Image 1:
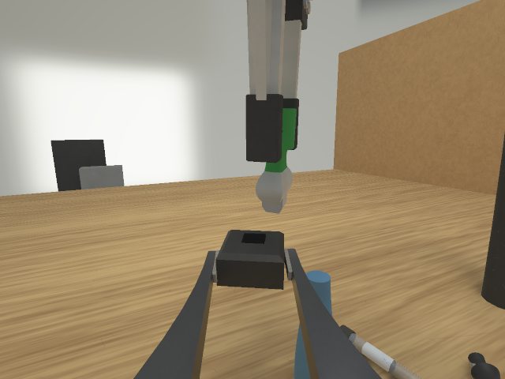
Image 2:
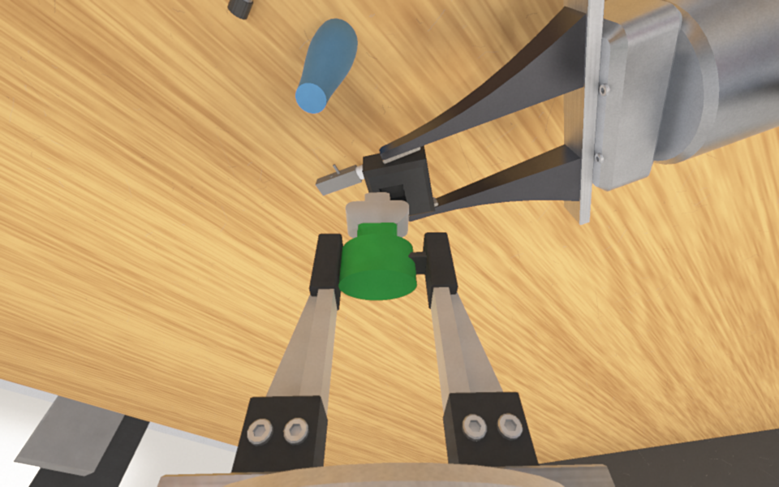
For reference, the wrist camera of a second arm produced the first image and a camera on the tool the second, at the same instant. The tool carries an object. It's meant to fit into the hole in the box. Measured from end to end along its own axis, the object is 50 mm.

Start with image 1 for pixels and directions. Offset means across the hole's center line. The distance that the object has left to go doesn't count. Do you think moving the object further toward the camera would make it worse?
No

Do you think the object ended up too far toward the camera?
No

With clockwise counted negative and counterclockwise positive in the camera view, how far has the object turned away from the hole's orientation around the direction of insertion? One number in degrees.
-12°

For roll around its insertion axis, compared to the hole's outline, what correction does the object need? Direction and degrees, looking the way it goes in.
Counterclockwise 12°

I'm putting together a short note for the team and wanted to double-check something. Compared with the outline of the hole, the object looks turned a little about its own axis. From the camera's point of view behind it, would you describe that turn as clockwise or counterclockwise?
Clockwise

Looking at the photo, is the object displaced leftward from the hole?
No
